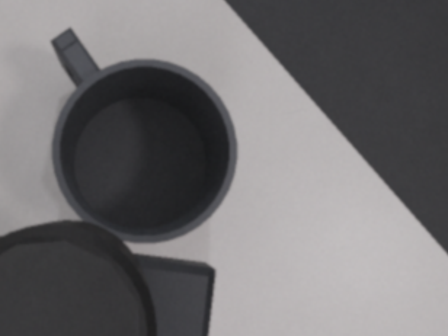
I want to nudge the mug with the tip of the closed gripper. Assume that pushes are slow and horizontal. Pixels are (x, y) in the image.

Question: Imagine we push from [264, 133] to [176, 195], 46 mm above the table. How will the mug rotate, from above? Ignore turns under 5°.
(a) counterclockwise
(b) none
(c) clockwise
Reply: c
